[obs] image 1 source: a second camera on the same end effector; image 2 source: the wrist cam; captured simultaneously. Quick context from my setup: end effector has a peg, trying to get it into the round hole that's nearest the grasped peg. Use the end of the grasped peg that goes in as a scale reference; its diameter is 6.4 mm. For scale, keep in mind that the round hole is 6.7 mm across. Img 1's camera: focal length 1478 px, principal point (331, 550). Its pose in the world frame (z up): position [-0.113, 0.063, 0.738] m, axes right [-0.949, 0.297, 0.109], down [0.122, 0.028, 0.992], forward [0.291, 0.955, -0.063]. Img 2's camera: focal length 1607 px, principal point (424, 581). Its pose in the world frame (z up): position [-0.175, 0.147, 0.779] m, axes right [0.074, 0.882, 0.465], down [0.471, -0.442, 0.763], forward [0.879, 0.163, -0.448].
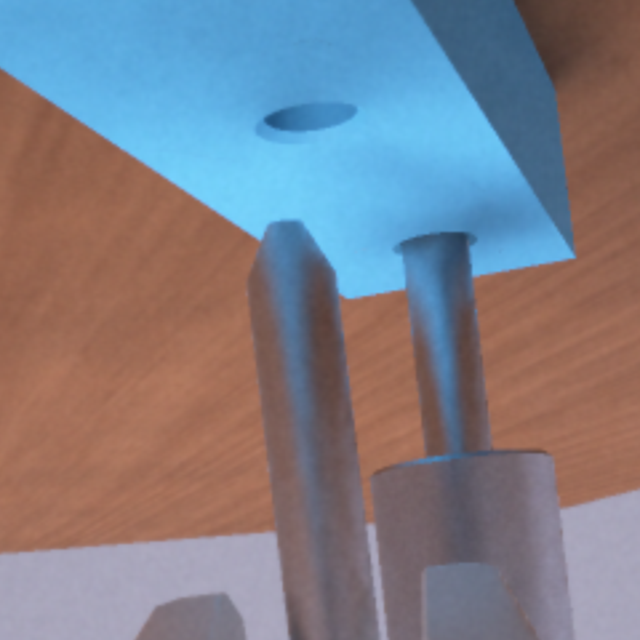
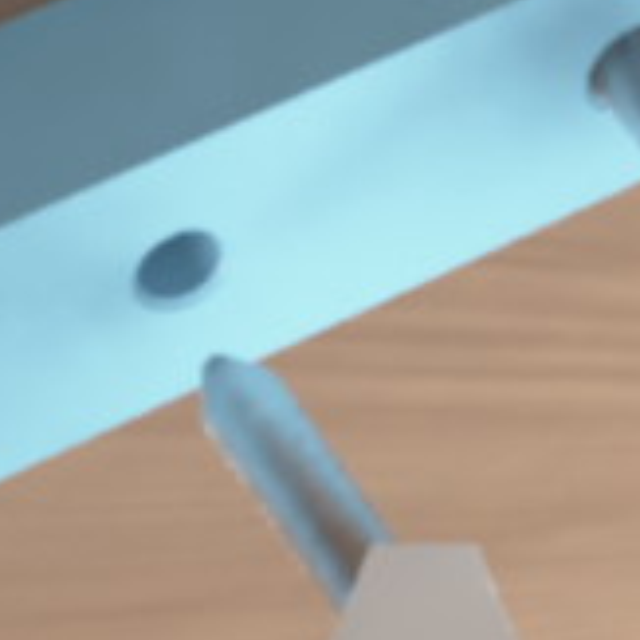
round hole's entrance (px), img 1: (312, 124)
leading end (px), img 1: (284, 223)
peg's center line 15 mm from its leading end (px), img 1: (310, 437)
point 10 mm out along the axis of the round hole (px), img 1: (327, 263)
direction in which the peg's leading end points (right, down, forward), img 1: [-0.12, -0.99, -0.02]
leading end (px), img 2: (214, 365)
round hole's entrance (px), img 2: (183, 271)
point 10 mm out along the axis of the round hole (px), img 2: (240, 368)
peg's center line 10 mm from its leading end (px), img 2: (284, 463)
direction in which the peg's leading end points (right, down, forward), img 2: [-0.53, -0.73, 0.42]
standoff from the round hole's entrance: 7.0 mm
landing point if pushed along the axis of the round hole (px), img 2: (176, 299)
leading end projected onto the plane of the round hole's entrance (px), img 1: (273, 126)

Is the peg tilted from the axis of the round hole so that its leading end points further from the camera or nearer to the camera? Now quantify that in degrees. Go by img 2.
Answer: nearer, 1°

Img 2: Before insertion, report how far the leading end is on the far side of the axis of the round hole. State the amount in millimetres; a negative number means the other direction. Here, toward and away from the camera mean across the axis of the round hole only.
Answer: +2.3

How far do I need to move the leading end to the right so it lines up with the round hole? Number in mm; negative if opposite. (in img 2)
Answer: +1.5
